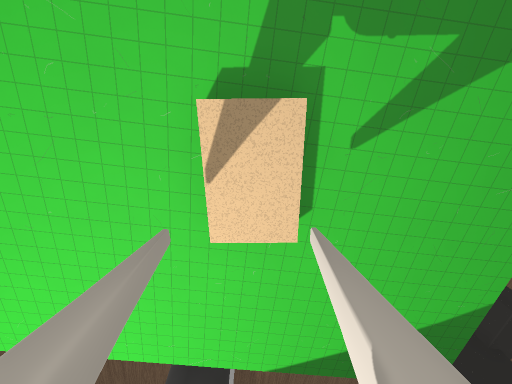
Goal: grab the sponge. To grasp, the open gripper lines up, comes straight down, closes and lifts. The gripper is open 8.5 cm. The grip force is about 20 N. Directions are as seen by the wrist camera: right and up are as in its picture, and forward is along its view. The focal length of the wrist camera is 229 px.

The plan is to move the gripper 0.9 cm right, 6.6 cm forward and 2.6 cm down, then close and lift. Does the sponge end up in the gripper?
No

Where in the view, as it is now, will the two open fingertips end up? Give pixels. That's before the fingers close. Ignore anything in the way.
[207, 250] and [302, 249]

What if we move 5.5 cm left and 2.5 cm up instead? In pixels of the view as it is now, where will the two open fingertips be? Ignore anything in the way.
[78, 194] and [218, 192]

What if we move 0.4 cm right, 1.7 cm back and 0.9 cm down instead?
[165, 257] and [326, 255]
